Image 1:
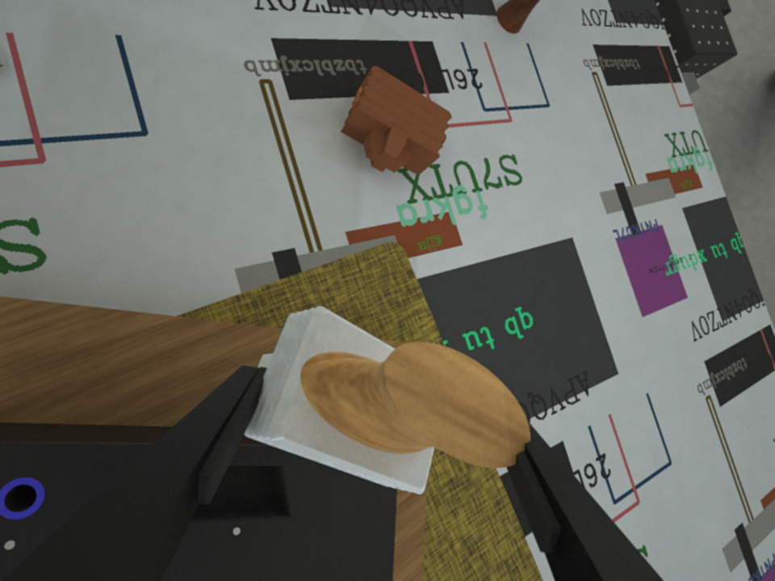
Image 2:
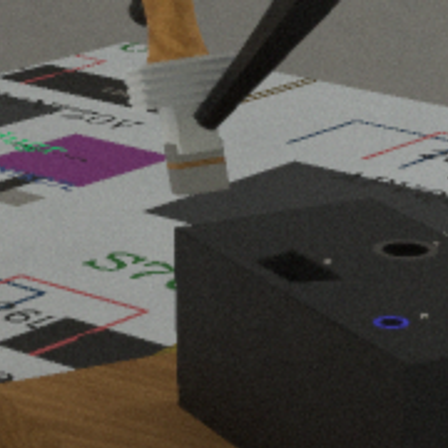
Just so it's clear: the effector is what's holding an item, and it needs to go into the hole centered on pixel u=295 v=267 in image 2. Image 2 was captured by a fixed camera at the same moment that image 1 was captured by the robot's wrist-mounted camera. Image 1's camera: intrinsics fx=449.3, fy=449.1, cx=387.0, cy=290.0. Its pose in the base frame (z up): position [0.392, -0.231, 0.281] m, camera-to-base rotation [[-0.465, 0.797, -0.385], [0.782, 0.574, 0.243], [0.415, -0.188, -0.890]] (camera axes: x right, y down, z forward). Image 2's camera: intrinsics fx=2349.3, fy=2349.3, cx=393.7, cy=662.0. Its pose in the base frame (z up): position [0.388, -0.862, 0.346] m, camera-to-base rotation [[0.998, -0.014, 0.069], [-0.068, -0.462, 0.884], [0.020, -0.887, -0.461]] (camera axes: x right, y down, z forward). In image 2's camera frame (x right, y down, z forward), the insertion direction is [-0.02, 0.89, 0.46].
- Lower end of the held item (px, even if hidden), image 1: (291, 401)
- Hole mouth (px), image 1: (241, 491)
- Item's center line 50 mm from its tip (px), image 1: (420, 406)
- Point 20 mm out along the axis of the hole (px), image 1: (250, 508)
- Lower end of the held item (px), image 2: (199, 191)
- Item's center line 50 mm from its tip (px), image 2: (169, 11)
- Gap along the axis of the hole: 25 mm
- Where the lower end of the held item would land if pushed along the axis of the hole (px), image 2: (201, 275)
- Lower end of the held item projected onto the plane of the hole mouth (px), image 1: (274, 399)
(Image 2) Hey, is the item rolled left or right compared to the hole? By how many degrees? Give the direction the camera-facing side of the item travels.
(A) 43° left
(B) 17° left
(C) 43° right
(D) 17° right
B
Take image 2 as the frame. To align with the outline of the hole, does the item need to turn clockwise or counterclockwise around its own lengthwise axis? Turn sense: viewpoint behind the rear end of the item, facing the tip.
Counterclockwise
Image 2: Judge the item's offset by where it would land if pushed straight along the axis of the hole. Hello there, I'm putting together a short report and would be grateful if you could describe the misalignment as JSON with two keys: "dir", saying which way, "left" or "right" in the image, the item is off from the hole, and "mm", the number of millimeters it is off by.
{"dir": "left", "mm": 28}
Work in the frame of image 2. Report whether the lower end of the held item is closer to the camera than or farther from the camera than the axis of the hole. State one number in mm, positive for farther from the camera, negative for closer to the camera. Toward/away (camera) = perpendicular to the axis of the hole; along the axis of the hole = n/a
-7
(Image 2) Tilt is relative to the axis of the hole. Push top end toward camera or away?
toward
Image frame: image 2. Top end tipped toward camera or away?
away
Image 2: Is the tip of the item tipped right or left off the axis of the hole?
Right
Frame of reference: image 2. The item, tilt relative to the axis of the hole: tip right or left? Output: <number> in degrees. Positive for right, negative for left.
9
